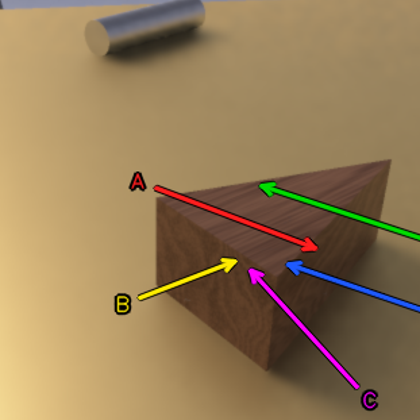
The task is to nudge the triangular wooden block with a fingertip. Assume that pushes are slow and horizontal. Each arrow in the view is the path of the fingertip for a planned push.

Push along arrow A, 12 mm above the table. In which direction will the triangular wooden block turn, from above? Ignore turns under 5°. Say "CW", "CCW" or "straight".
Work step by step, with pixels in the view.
The push goes from (156, 188) to (315, 248).
In the view, it goes mostly right.
The center of mass is at (275, 250). Projected to the push's height, it's at (274, 261).
The push's line passes above the center of mass.
Pushing right, above the center of mass, turns it clockwise.
Answer: CW
